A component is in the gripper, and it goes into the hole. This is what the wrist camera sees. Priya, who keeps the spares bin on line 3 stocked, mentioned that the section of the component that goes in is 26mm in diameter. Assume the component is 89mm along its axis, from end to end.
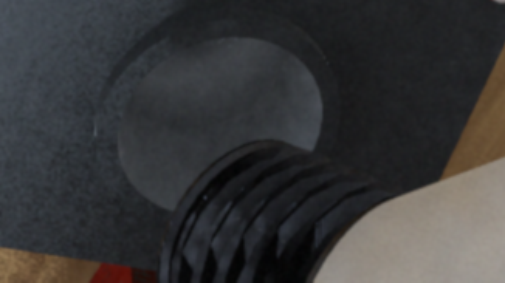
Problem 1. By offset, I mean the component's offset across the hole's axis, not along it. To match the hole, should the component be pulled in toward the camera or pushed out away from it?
Pulled in
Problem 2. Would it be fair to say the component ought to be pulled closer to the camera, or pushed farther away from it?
pulled
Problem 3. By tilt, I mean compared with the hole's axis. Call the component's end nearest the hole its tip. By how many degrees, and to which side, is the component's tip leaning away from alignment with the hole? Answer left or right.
29.0 degrees, left
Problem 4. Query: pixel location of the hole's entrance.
(224,127)
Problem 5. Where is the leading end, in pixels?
(239,232)
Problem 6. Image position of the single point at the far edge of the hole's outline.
(246,207)
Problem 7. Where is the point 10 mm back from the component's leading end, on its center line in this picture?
(290,259)
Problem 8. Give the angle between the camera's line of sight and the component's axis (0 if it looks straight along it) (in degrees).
45.5
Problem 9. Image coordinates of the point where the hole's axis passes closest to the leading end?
(237,171)
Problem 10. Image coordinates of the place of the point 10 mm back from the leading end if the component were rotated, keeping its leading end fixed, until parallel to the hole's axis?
(252,278)
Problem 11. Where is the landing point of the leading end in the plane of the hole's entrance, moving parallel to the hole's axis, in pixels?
(226,184)
